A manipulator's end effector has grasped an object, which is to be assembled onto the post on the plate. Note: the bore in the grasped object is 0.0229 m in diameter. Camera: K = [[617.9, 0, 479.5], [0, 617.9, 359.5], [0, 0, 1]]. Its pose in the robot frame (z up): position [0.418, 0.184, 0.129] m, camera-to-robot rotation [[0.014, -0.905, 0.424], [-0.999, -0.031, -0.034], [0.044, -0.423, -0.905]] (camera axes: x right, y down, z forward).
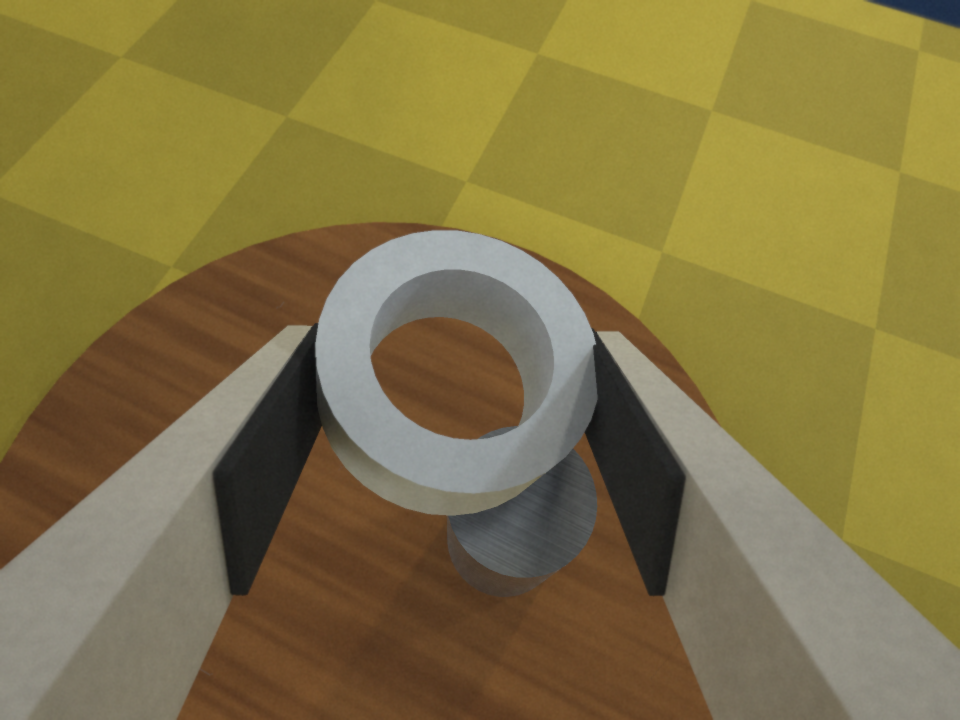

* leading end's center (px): (445, 388)
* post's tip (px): (522, 498)
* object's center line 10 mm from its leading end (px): (460, 359)
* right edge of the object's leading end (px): (563, 418)
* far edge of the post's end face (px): (531, 427)
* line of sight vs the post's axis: 14°
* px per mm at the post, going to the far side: 6.8
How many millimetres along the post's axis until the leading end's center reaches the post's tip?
Can't tell exactly when looking along the axis: probably 5 to 16 mm. A look from the side would settle it.
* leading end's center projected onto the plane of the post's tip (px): (446, 412)
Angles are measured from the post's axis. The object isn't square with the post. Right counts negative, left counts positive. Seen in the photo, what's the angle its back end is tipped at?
-10°
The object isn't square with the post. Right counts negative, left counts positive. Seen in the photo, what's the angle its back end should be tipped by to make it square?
10°
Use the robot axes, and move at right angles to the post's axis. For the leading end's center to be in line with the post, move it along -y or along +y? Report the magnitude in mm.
-y, 11.5 mm
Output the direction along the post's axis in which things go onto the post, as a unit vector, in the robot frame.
[0.00, 0.00, -1.00]
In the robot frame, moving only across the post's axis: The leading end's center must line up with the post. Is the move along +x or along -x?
-x
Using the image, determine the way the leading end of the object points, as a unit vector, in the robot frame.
[-0.01, 0.18, -0.98]
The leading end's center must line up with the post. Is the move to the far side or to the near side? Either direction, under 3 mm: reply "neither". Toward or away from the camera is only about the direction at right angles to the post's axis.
near side
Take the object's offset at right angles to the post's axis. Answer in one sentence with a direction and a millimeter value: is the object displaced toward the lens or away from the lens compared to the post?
It is displaced 11.1 mm away from the lens.
